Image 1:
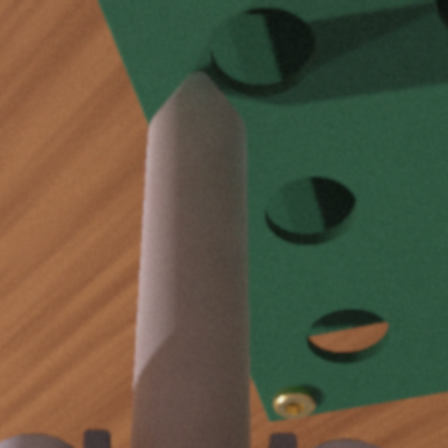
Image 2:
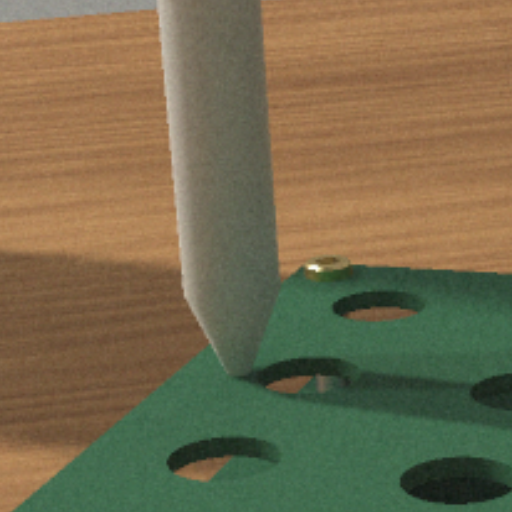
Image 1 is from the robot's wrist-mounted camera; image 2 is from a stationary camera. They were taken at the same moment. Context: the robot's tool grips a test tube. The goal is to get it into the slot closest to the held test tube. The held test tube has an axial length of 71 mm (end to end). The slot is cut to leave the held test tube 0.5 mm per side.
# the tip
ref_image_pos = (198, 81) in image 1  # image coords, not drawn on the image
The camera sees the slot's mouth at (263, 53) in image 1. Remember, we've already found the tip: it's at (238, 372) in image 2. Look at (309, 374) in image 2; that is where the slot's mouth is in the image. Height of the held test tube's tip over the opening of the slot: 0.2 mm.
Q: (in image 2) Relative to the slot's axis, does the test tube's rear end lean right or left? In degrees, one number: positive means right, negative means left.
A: 0
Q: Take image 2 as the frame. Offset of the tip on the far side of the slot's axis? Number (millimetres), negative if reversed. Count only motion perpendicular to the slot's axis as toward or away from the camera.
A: 2.0
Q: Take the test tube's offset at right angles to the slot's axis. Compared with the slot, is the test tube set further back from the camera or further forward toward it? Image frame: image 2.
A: Further back
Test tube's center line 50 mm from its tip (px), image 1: (191, 399)
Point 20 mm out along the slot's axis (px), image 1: (267, 164)
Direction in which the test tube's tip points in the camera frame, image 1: [0.06, -0.80, 0.59]
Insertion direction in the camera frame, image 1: [0.06, -0.80, 0.60]
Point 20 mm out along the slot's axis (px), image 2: (299, 212)
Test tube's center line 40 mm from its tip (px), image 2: (212, 38)
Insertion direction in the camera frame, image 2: [0.05, 0.91, 0.42]
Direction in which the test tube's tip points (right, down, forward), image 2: [0.05, 0.91, 0.42]
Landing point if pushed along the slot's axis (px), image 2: (238, 373)
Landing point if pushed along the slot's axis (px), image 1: (198, 80)
